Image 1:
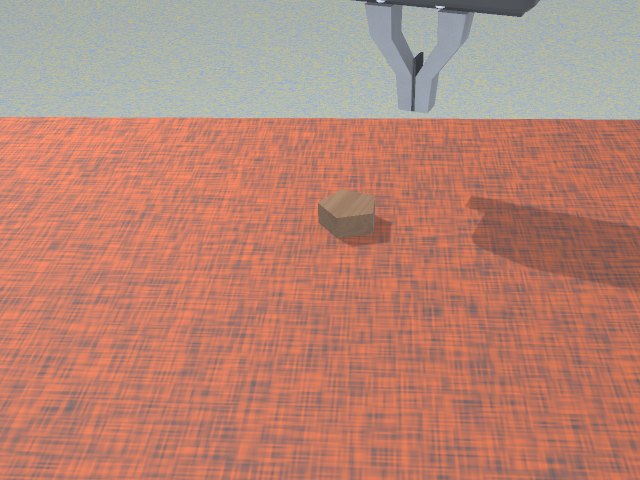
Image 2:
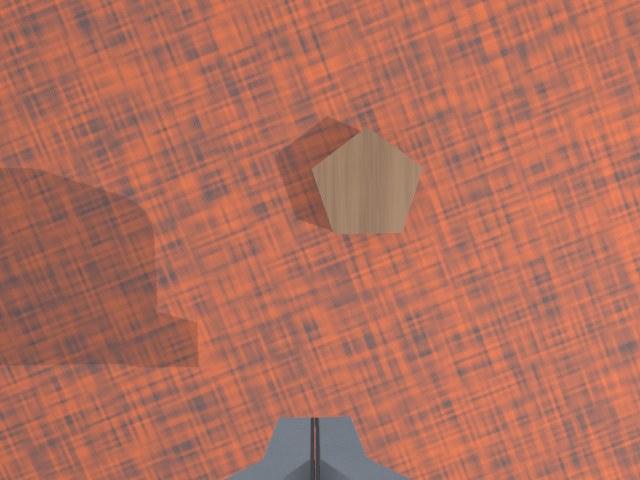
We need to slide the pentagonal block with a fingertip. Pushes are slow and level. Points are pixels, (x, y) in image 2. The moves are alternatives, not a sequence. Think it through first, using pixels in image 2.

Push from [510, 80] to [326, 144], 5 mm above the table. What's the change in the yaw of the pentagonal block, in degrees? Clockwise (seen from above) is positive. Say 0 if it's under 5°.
Center of mass: [365, 186]
Looking along the push, its line passes 17 mm right of the center of mass.
Pushing on the right turns it counterclockwise.
Answer: -38

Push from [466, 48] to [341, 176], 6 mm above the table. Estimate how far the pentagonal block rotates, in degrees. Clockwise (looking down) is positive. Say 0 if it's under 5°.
Center of mass: [365, 186]
Looking along the push, its line passes 8 mm right of the center of mass.
Pushing on the right turns it counterclockwise.
Answer: -36

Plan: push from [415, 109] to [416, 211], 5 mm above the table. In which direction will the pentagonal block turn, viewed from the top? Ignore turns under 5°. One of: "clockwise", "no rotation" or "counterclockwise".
Center of mass: [365, 186]
Looking along the push, its line passes 16 mm left of the center of mass.
Pushing on the left turns it clockwise.
Answer: clockwise
